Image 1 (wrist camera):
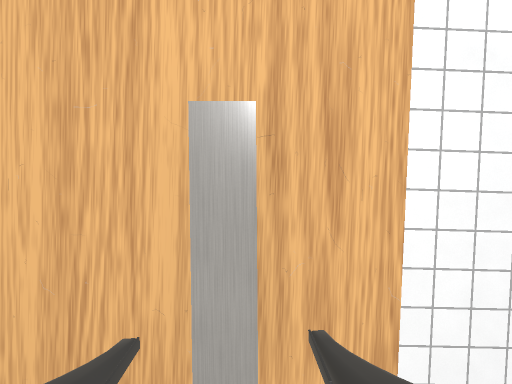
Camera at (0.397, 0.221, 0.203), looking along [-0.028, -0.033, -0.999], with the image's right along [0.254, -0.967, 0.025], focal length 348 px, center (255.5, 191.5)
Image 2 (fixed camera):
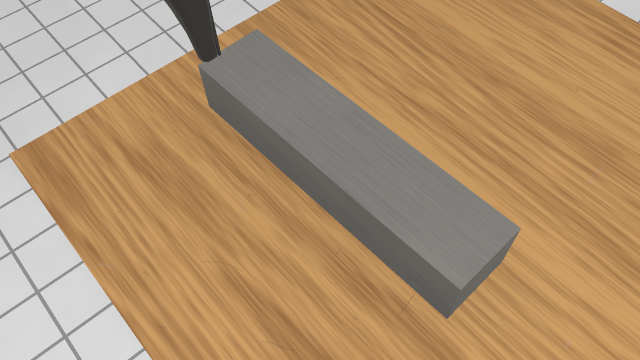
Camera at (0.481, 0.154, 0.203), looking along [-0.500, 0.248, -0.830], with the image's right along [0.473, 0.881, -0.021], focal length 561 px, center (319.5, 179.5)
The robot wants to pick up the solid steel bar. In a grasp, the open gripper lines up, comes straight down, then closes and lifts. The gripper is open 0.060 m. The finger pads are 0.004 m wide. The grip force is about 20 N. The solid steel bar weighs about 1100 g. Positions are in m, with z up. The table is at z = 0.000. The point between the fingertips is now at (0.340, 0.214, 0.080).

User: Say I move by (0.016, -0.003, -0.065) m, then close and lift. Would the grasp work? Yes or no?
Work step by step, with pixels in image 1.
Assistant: Open fingertips: (189, 259) and (300, 255)
Their height above the table: 0.016 m
Way in: clear.
The fingers overlap it by 0.011 m from their tips.
Width at the pads: 0.034 m
Once gripped, the pads press on it head-on.
Weight: about 1100 g
Center of mass: (225, 241), 0.009 m horizontally from the middle of where it's gripped
The pads can hold that.
Answer: Yes

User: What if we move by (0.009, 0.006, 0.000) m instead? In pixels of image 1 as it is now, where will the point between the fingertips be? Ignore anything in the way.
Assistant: (215, 309)

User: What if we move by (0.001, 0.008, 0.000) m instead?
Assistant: (204, 331)
